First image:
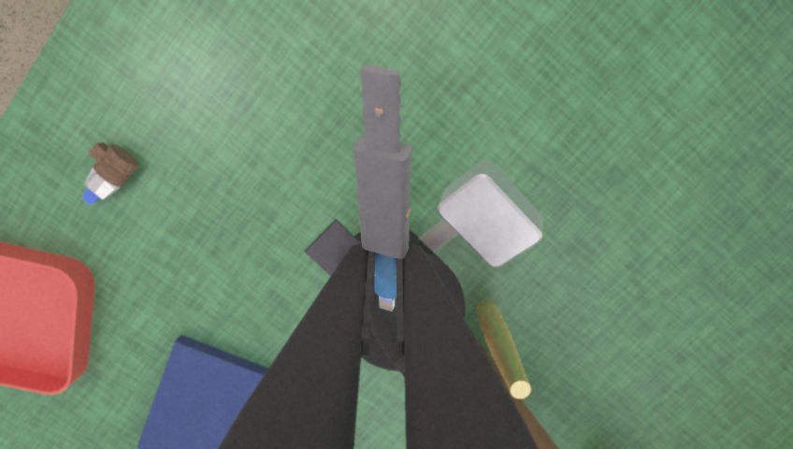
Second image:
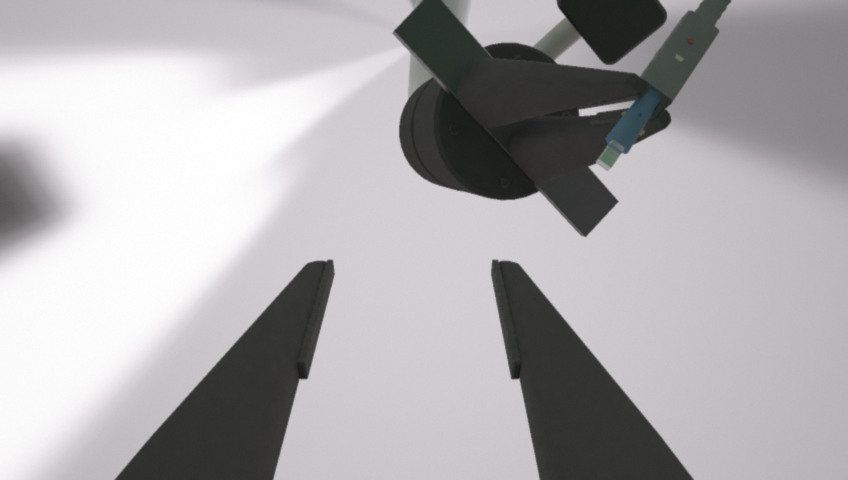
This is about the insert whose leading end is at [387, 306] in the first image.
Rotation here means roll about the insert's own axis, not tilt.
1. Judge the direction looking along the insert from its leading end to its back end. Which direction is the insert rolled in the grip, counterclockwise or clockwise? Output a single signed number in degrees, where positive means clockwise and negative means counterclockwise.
-19
